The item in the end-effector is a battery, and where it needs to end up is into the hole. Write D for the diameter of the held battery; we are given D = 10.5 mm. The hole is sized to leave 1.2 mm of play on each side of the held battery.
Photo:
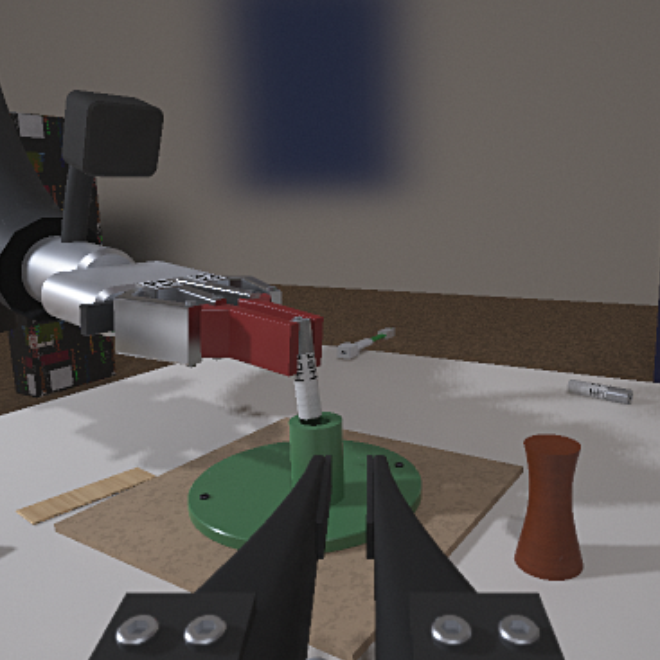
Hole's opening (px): (315, 420)
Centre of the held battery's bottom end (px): (310, 416)
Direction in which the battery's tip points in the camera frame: [0.12, 0.99, 0.11]
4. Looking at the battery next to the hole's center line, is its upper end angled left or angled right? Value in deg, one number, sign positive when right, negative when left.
-5
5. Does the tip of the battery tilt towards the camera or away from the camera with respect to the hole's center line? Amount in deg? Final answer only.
5° towards
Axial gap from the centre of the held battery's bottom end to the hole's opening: 1.2 mm
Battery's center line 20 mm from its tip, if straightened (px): (308, 373)
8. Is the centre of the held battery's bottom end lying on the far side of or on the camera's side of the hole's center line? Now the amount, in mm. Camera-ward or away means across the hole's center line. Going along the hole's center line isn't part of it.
Hard to tell from this view: probably between 5.0 mm to the camera's side and 5.0 mm to the far side. A closer look or another angle would help.
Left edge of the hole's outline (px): (301, 420)
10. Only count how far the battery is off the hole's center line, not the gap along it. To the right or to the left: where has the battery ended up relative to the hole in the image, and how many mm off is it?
To the left, 2.1 mm
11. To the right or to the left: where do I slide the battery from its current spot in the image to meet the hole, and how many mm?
To the right, 2.1 mm
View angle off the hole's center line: 71°
